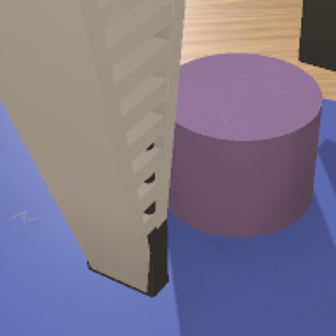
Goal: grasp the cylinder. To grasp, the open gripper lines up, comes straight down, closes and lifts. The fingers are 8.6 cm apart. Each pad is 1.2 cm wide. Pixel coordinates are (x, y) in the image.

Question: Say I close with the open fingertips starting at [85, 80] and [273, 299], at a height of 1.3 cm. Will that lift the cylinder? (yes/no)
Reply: no
